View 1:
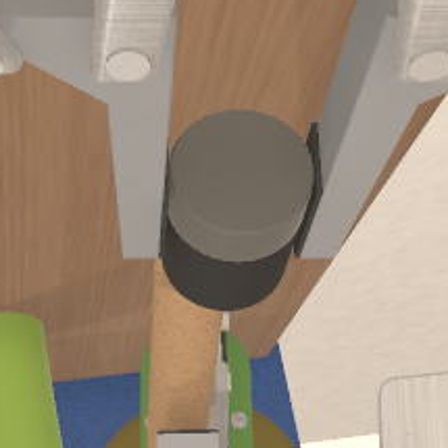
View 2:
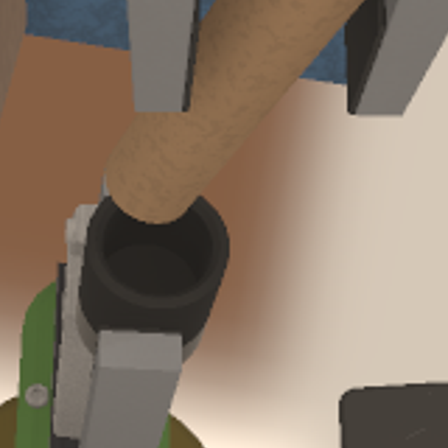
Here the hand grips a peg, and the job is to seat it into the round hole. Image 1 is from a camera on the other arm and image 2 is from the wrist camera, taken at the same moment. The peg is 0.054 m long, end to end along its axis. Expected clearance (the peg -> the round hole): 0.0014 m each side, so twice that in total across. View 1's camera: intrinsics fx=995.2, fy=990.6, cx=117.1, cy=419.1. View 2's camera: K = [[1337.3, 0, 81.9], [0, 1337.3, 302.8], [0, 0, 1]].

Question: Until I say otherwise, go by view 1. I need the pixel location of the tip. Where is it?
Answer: (191, 267)

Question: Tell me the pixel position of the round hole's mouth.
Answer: (223, 255)

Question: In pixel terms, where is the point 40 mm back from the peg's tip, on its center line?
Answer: (179, 406)

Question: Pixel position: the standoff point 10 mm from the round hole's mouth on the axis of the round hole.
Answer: (217, 284)

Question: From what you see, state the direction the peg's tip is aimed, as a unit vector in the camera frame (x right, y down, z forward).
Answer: [0.00, -0.56, -0.83]

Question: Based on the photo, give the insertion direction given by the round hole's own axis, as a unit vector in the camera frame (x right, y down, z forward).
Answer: [0.00, -0.32, -0.95]

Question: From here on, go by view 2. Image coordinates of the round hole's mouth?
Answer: (158, 241)

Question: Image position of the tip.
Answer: (148, 181)

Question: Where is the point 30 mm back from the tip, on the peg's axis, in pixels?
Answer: (248, 50)

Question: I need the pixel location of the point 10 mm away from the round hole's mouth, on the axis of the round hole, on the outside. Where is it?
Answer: (167, 204)

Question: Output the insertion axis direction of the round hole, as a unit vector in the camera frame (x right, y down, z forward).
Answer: [-0.06, 0.43, 0.90]

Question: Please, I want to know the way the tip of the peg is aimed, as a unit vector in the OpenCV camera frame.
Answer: [-0.32, 0.40, 0.86]

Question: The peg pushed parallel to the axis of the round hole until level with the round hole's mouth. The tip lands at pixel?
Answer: (142, 212)

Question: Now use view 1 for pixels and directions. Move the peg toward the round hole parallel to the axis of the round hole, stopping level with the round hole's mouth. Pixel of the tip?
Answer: (195, 243)

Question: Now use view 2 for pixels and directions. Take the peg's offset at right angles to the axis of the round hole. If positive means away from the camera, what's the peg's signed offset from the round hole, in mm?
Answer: +3.8 mm

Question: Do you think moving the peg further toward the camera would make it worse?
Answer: No

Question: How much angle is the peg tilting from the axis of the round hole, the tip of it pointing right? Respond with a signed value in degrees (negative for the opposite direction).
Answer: -15
